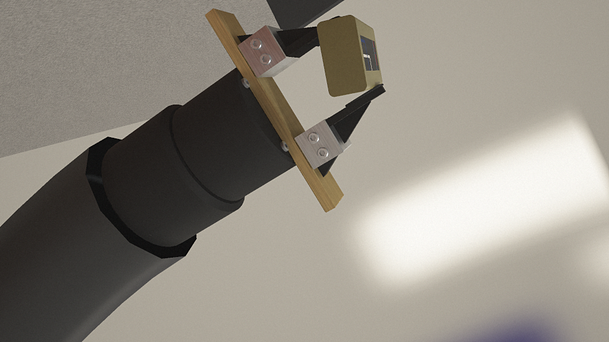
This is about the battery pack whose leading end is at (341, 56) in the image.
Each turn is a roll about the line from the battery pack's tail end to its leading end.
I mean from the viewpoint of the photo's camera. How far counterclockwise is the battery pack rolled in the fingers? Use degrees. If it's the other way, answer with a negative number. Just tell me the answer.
-21.0
